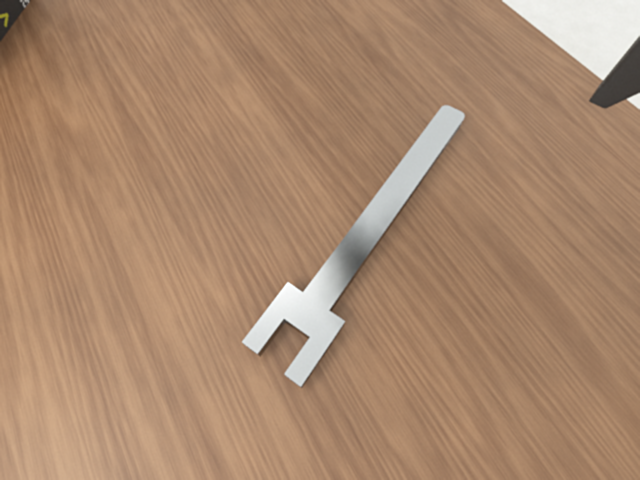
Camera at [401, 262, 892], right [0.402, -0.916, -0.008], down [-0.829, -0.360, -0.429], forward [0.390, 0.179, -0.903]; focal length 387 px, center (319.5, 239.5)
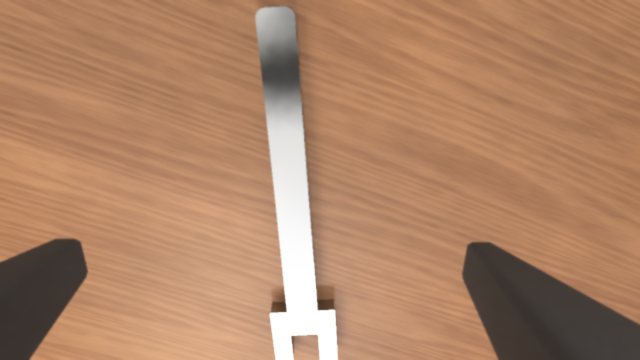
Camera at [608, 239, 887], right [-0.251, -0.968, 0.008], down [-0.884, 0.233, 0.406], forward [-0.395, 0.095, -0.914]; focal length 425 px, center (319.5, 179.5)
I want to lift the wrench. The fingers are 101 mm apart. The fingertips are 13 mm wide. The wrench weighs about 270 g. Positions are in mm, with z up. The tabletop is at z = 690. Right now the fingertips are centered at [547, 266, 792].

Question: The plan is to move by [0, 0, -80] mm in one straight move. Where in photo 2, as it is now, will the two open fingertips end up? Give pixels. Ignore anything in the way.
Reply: [175, 152] and [406, 154]

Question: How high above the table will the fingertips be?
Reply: 22 mm

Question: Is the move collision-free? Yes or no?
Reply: Yes

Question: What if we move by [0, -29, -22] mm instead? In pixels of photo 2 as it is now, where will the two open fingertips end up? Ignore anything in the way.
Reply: [208, 194] and [536, 198]

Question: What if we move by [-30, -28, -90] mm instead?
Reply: [260, 188] and [470, 190]

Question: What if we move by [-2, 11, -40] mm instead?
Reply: [115, 203] and [399, 206]

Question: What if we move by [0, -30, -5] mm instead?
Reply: [196, 221] and [569, 225]

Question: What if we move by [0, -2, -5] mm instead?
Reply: [98, 245] and [465, 249]
